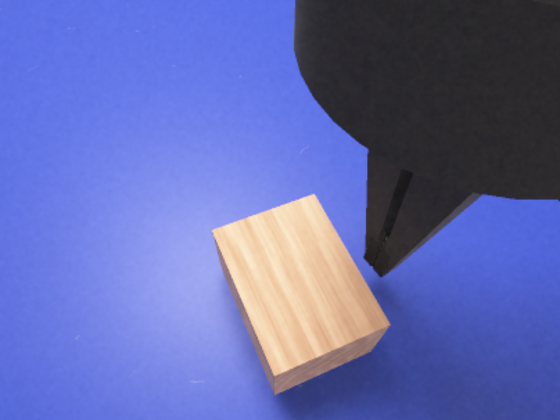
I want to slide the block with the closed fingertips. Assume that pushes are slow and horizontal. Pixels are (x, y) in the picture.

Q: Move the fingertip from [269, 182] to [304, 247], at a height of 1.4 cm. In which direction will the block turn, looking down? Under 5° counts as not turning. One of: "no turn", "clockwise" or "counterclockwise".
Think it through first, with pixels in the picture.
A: In the picture, it goes mostly down.
The center of mass is at [294, 293].
The push's line passes right of the center of mass.
Pushing down, right of the center of mass, turns it clockwise.
Answer: clockwise
